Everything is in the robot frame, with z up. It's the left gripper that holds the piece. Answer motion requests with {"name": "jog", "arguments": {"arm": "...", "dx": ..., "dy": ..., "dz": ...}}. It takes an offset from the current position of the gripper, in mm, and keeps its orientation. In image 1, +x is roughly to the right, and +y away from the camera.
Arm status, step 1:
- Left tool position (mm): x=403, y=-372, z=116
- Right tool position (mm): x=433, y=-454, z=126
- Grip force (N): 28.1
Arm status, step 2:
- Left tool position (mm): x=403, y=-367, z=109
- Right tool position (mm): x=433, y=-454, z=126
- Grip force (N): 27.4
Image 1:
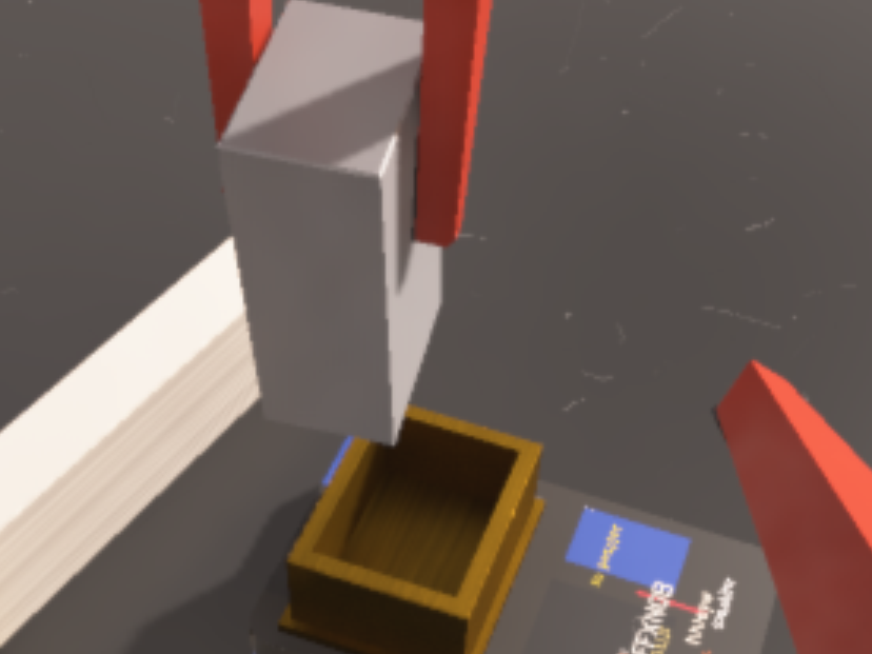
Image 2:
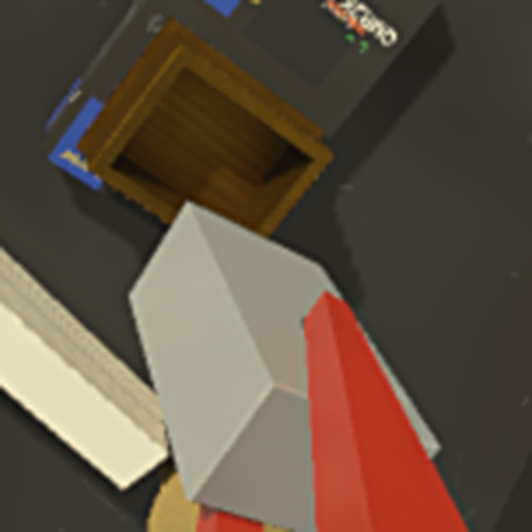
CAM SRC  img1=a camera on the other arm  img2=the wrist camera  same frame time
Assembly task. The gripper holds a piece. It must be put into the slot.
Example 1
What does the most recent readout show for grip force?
27.4 N
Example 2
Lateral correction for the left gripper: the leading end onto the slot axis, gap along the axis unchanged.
{"name": "jog", "arguments": {"arm": "left", "dx": 12, "dy": 1, "dz": 0}}
